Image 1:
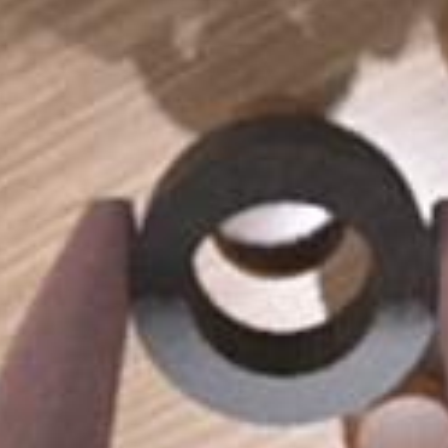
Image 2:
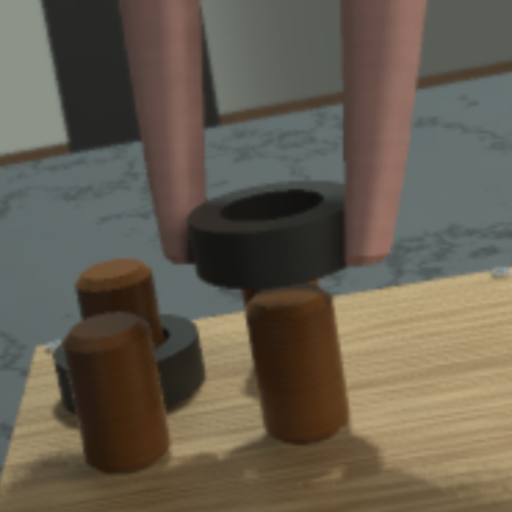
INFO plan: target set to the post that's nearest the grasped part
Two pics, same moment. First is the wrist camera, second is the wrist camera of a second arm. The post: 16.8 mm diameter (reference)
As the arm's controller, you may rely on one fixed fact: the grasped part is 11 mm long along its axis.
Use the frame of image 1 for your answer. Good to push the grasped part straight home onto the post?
Yes. It's lined up and straight, so push it straight on.
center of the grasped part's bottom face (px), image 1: (282, 251)
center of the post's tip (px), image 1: (277, 223)
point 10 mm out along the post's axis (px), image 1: (278, 259)
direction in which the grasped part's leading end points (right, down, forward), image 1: [0.00, -0.33, 0.94]
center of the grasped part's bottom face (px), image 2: (280, 259)
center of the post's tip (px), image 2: (287, 294)
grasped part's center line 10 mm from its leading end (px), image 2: (272, 208)
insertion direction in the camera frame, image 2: [0.16, 0.96, 0.22]
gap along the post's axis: 6.7 mm
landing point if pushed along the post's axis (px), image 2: (285, 293)
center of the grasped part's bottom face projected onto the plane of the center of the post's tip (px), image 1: (282, 227)

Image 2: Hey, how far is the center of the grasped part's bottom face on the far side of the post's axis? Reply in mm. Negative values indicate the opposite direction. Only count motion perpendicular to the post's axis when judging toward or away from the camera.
0.7

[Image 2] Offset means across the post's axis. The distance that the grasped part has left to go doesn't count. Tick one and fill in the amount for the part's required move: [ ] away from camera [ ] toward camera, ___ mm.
Toward camera, 0.7 mm
